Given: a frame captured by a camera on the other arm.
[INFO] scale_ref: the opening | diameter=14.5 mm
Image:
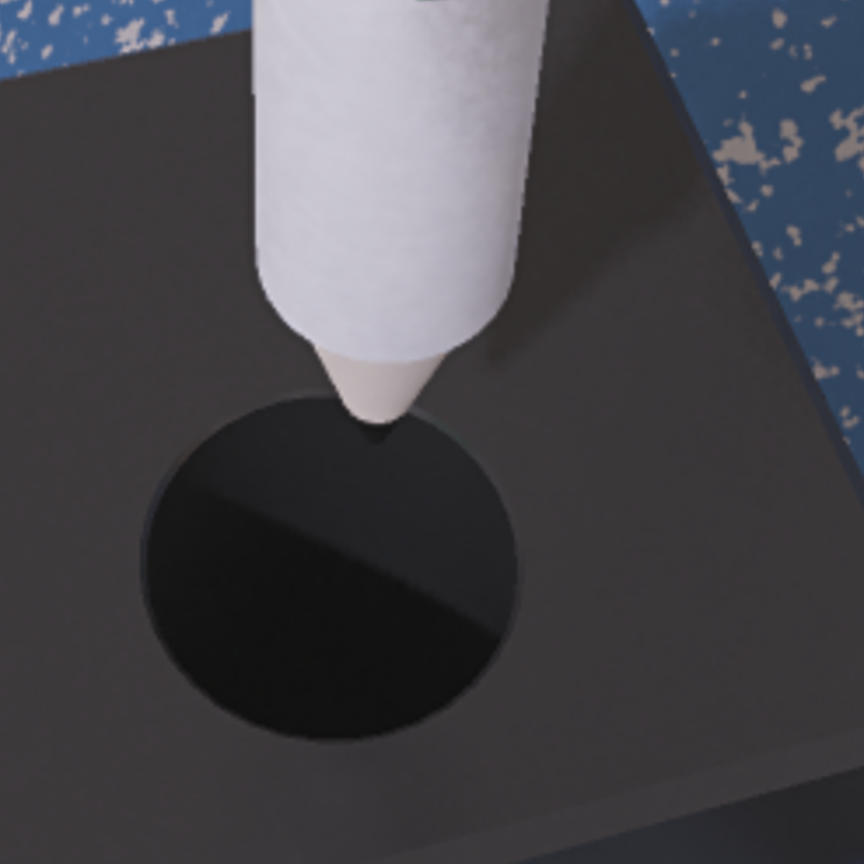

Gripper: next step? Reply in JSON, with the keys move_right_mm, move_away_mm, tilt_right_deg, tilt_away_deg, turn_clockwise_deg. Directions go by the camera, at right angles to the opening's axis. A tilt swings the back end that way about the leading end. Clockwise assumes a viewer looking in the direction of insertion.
{"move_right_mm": -1.4, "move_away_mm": 0.8, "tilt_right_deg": 0, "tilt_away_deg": 0, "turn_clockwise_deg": 0}
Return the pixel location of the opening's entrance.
(332, 555)
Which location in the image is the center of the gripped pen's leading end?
(374, 433)
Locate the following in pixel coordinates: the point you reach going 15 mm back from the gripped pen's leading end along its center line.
(389, 183)
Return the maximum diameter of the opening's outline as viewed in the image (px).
372
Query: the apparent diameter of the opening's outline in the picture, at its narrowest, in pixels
341
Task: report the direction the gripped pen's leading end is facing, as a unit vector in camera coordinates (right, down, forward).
[-0.01, 0.68, 0.74]
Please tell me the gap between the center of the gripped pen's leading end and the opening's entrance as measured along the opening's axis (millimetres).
10.7
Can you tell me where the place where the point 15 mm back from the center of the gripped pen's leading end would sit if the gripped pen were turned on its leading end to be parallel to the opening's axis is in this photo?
(390, 184)
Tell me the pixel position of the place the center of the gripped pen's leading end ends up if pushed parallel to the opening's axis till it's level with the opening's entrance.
(365, 575)
